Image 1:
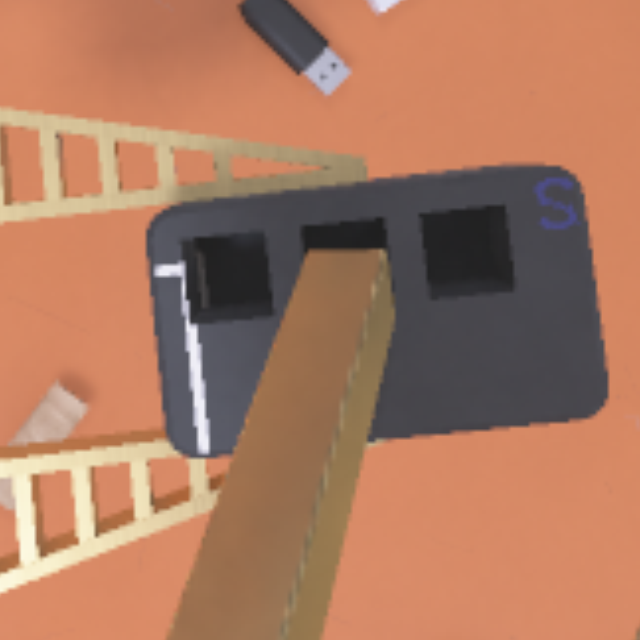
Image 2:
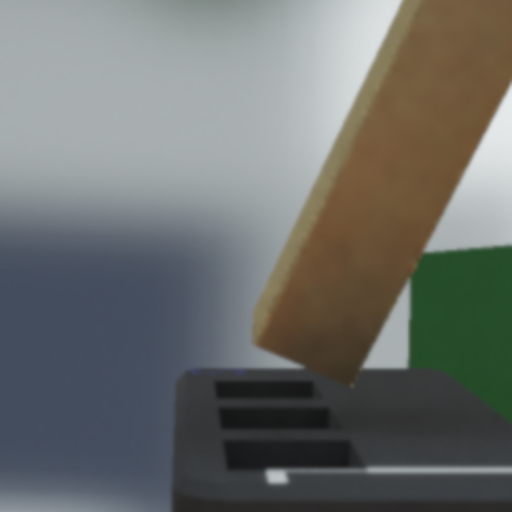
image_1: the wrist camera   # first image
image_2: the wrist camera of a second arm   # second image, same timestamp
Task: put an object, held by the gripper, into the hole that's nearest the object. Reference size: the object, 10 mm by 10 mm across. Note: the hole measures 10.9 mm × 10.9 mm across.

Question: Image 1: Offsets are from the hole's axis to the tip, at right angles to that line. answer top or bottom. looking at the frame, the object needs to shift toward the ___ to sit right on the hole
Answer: top
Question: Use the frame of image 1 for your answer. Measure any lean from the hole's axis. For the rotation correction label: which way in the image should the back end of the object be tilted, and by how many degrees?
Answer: Right, 10°
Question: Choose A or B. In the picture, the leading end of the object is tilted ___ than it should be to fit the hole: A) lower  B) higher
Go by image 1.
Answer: B
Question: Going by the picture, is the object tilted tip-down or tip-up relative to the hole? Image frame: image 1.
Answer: tip-up
